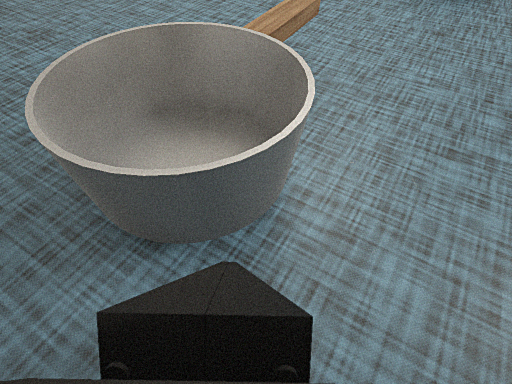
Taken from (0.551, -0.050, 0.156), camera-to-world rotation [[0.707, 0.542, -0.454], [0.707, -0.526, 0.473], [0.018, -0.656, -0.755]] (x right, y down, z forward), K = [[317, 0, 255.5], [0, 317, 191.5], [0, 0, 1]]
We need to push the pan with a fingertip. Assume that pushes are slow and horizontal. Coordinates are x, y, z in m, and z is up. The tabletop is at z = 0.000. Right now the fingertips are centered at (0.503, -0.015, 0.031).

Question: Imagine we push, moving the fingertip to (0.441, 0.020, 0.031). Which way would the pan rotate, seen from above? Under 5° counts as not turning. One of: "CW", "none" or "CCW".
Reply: none

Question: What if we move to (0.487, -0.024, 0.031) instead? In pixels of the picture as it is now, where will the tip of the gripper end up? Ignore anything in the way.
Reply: (188, 267)

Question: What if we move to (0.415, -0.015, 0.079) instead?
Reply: (87, 93)

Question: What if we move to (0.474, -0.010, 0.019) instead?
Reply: (198, 244)

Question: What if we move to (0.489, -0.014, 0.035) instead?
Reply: (208, 253)
